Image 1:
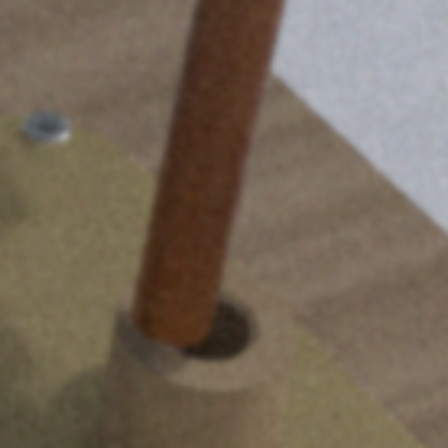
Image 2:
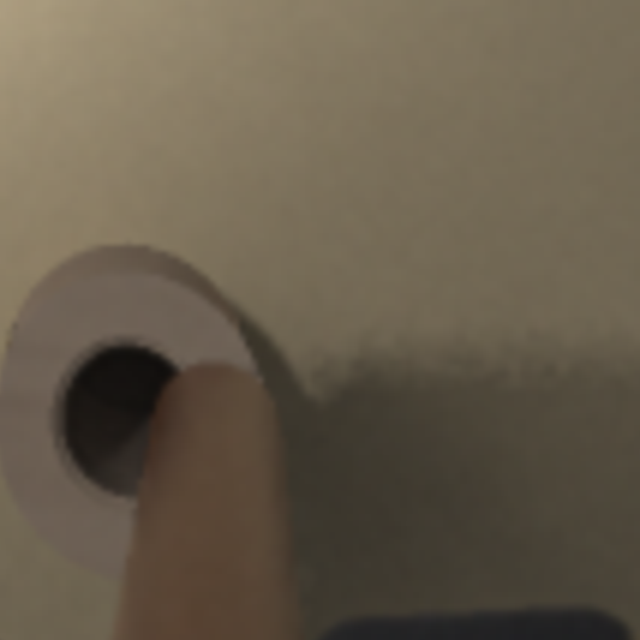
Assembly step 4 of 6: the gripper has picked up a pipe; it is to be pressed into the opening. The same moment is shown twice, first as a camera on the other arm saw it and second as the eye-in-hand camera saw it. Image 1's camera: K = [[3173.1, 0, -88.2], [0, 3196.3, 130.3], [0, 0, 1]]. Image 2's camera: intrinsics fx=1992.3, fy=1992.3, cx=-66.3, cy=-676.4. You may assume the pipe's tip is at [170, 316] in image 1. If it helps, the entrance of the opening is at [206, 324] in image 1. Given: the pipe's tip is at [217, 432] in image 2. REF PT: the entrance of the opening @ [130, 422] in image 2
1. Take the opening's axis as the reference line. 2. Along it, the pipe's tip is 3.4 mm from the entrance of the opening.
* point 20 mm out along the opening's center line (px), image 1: [238, 139]
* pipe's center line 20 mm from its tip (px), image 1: [213, 123]
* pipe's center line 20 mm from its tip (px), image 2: [213, 526]
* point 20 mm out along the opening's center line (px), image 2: [135, 512]
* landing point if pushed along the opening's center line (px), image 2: [214, 419]
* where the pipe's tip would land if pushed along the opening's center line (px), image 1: [165, 347]

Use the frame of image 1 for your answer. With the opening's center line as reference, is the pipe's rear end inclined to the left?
no

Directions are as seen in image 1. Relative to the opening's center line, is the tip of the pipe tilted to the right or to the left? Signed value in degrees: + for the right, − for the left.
-2

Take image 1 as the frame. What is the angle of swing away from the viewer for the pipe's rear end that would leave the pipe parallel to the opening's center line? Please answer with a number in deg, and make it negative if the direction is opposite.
-3

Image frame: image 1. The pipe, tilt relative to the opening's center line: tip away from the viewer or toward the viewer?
toward

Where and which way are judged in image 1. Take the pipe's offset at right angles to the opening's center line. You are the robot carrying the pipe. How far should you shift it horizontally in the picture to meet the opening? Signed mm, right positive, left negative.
+2.9 mm

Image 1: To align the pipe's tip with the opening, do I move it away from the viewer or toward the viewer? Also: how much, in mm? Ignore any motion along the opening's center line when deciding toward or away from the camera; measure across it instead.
3.5 mm away

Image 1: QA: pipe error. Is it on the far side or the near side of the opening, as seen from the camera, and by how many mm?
Near side, 3.5 mm
